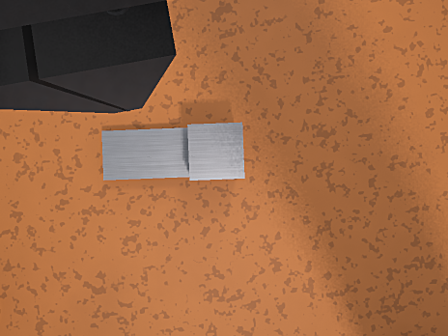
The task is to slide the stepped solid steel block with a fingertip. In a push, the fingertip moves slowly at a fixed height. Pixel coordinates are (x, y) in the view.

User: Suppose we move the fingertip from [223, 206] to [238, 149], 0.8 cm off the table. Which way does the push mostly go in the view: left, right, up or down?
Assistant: up

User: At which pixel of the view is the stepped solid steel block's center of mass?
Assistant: [192, 152]

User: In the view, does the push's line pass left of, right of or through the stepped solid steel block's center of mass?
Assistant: Right of it

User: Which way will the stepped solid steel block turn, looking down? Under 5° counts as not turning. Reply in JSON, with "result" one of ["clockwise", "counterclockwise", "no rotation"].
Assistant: {"result": "counterclockwise"}
